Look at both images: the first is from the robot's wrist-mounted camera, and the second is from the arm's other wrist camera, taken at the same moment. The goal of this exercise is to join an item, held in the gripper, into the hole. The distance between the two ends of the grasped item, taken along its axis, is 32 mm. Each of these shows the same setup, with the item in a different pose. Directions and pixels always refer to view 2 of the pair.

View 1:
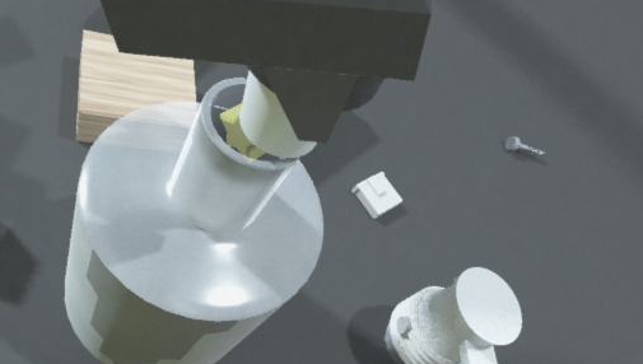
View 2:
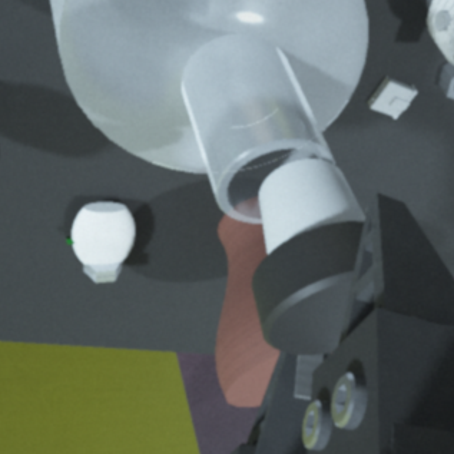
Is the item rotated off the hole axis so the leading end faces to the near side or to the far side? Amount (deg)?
far side, 5 degrees
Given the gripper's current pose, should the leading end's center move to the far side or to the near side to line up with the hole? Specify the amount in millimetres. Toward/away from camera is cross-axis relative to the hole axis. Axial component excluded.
near side, 3 mm

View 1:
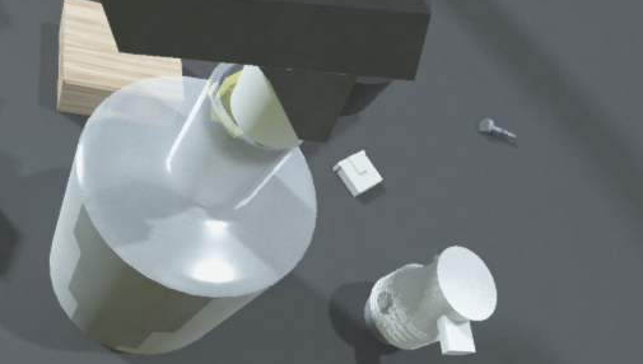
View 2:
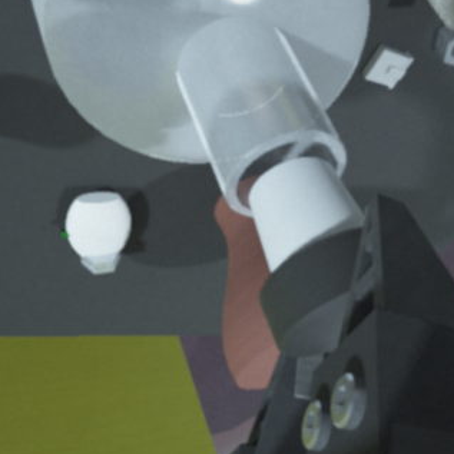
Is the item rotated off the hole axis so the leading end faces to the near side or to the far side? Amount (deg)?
0 degrees
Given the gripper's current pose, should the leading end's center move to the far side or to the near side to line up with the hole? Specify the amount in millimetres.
near side, 3 mm

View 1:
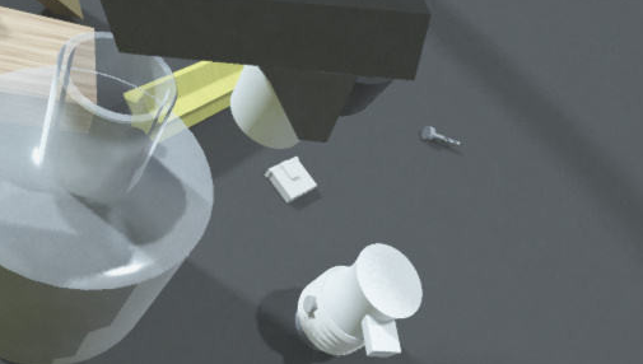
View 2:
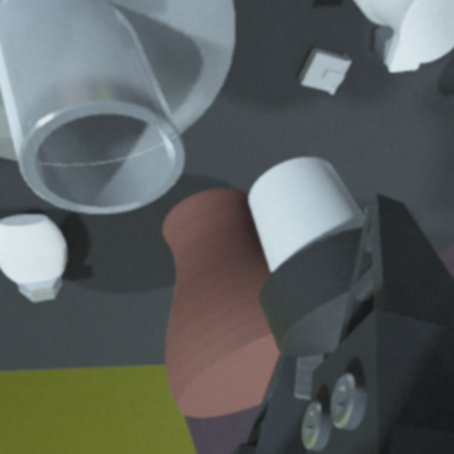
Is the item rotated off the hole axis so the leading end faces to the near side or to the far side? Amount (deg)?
near side, 4 degrees
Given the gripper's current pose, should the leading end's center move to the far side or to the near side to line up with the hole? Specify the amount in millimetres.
near side, 15 mm
